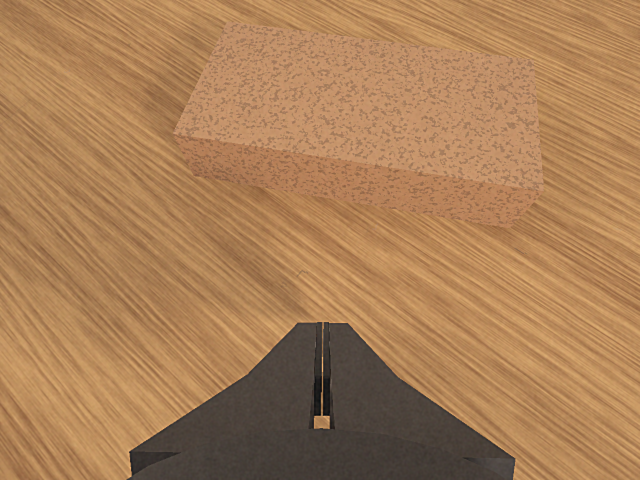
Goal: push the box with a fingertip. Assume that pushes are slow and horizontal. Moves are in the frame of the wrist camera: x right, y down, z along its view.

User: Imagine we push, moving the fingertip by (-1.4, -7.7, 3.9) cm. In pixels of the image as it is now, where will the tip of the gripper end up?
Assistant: (287, 124)

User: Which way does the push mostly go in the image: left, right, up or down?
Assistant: up

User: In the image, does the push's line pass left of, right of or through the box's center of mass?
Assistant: Left of it

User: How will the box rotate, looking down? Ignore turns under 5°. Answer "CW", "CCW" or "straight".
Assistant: CW

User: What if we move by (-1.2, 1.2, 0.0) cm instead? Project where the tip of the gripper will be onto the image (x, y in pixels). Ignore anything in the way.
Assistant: (283, 376)

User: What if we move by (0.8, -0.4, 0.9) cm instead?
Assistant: (347, 317)
